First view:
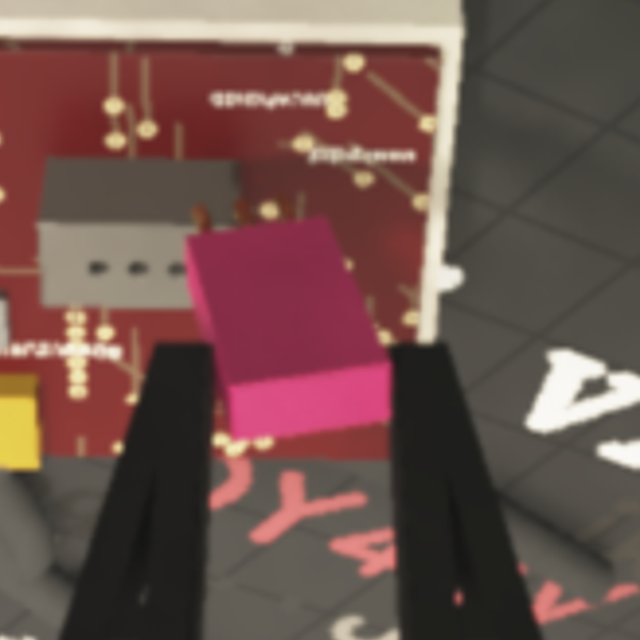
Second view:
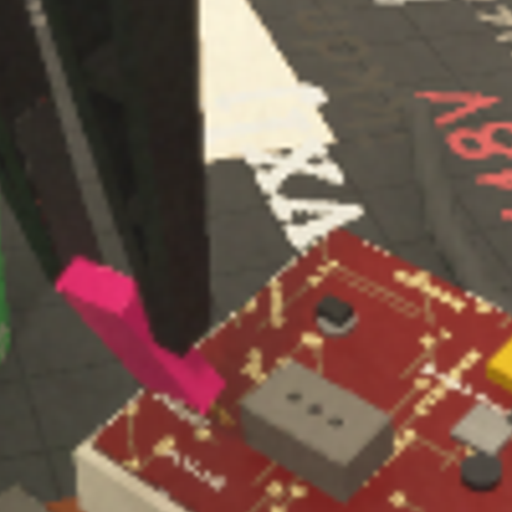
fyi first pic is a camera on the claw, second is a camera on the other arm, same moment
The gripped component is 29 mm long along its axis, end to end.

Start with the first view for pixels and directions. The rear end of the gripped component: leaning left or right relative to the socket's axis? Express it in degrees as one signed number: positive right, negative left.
+10
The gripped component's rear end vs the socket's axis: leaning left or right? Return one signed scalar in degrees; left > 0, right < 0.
-10
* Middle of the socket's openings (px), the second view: (315, 408)
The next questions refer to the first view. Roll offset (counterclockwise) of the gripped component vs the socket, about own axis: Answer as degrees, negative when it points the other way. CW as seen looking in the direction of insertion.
+2
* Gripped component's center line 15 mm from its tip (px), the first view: (274, 298)
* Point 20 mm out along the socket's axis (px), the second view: (306, 299)
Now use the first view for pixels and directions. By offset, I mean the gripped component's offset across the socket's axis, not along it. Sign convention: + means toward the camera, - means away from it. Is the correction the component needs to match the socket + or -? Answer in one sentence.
The correction is -.
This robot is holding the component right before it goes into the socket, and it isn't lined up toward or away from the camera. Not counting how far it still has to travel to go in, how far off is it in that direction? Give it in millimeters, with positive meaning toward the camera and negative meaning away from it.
+10.8 mm
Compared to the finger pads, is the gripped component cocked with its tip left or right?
Left
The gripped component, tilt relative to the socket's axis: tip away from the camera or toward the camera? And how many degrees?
19° away
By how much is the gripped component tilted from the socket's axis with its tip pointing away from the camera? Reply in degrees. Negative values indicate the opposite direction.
+19
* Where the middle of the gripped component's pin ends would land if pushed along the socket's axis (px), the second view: (211, 426)
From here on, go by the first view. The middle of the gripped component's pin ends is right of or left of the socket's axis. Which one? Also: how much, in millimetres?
8.4 mm right
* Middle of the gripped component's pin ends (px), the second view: (209, 414)
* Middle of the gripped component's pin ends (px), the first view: (240, 205)
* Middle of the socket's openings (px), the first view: (138, 270)
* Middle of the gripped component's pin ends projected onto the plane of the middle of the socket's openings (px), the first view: (240, 185)
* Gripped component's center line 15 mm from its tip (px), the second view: (154, 351)
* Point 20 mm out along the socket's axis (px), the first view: (123, 465)
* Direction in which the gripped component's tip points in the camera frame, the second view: [0.36, 0.58, 0.73]
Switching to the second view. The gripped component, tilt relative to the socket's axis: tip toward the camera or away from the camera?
Away
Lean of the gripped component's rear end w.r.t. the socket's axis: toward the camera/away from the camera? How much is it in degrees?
5° toward
